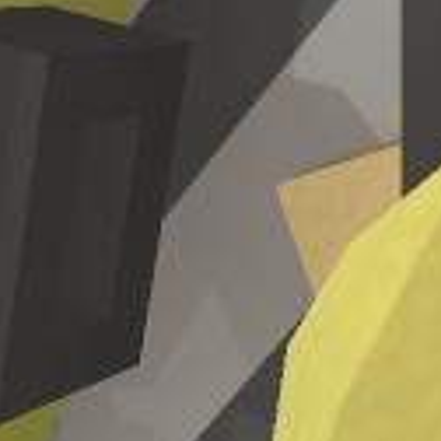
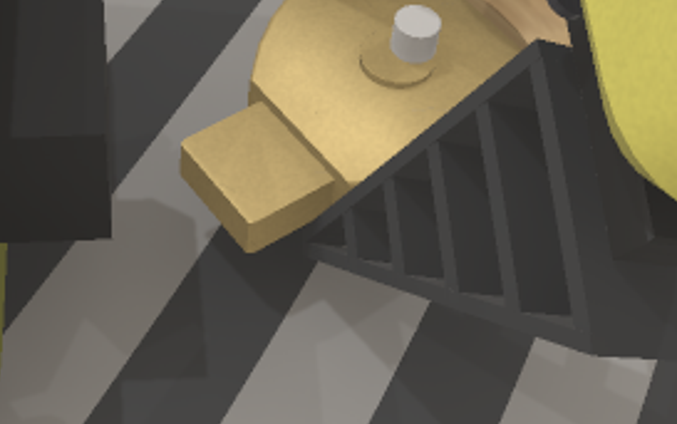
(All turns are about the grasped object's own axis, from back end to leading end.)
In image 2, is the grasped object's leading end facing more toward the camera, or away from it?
Toward
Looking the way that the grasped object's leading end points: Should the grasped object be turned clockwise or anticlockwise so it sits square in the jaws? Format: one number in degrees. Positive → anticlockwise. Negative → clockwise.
+19
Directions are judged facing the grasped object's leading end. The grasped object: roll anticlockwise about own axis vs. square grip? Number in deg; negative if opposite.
+19
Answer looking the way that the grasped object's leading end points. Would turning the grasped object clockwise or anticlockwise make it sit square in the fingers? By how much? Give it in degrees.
Anticlockwise, 19°
